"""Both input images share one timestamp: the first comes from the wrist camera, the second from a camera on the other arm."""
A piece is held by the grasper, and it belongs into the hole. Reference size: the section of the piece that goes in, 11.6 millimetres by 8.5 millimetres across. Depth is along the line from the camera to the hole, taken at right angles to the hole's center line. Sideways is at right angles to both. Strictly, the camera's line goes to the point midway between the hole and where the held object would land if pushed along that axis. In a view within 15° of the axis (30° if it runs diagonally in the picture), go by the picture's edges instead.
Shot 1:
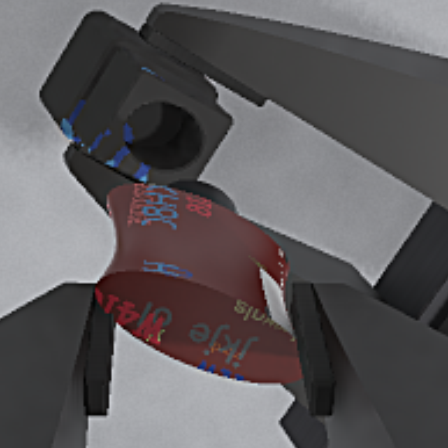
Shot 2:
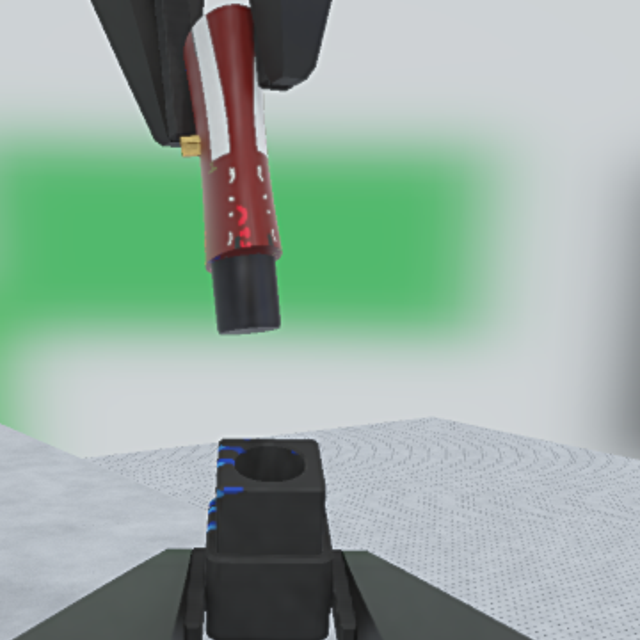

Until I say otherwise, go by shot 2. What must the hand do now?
Tilt the piece's rear end 7° to the right and 20° toward the viewer, pivoting on its tip. Roll it 8° clockwise, as seen from its rear end. Move the piece 3.1 mm to the right. Then guide it straight in.
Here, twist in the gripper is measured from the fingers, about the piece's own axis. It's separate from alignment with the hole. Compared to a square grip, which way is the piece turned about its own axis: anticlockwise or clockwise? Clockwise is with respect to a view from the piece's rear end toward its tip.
Clockwise
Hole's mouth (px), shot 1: [164, 137]
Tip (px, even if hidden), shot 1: [197, 209]
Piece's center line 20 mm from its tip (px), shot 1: [201, 269]
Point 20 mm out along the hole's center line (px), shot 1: [214, 195]
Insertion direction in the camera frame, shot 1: [-0.37, -0.47, 0.80]
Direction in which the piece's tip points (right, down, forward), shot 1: [-0.04, -0.41, 0.91]
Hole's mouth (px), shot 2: [269, 461]
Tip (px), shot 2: [249, 331]
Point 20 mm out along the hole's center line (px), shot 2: [273, 321]
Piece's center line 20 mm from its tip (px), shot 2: [234, 174]
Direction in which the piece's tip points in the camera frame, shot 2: [0.09, 0.99, 0.14]
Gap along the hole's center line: 18.7 mm
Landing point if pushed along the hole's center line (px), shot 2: [247, 461]
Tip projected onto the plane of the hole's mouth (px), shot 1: [152, 154]
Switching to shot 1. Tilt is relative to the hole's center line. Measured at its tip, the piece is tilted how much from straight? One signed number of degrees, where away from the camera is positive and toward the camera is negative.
+17°
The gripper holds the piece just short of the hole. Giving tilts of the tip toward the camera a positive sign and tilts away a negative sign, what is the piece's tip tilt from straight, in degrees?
-17°
